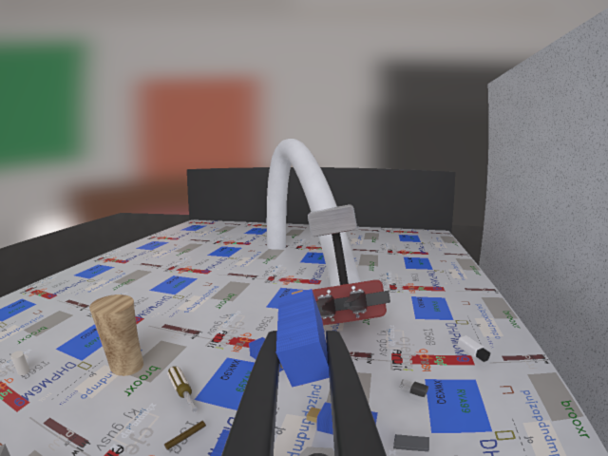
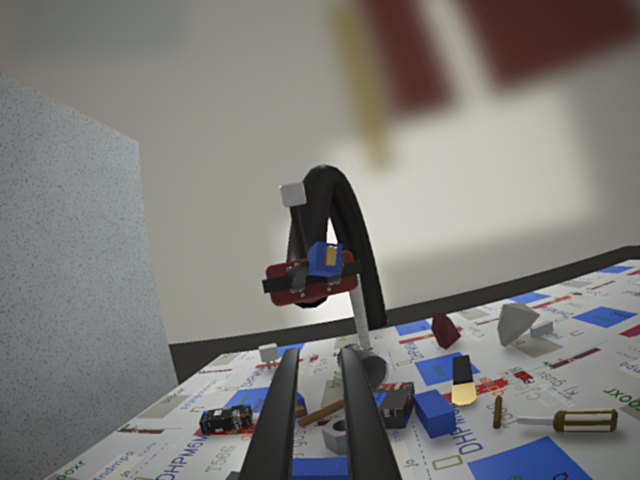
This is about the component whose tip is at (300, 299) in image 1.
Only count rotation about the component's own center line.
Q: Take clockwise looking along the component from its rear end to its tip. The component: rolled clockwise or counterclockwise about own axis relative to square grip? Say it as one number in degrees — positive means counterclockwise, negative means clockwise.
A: +17
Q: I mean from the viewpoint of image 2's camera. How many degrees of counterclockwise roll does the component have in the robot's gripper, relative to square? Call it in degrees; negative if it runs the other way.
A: -17
